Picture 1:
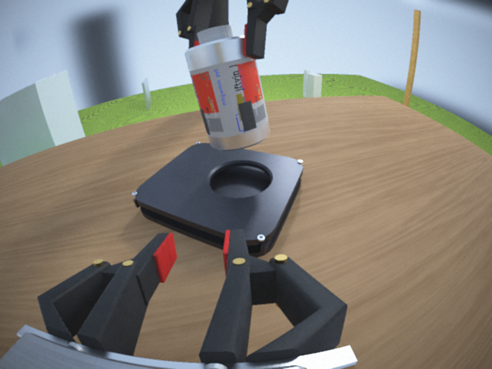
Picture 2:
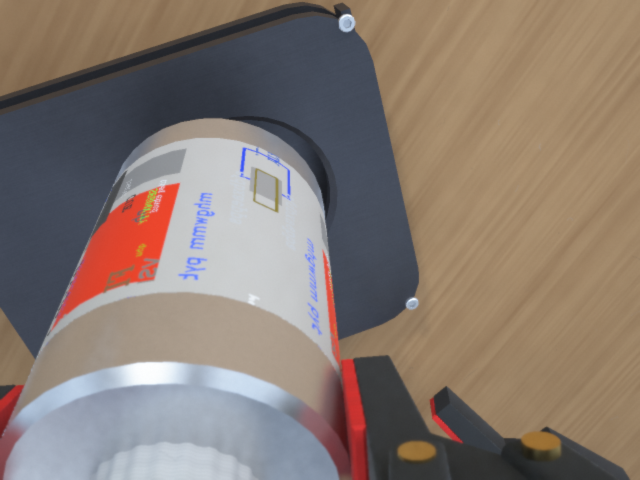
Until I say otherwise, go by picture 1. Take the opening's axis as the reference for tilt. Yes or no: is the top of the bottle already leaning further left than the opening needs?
yes

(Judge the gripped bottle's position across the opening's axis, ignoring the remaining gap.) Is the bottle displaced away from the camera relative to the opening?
Yes

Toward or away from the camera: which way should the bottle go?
Toward the camera

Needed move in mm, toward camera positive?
18.0 mm

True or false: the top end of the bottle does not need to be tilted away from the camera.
True

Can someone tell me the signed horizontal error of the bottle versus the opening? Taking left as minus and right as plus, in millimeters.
+2.7 mm

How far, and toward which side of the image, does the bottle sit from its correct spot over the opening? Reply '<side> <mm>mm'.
right 2.7mm
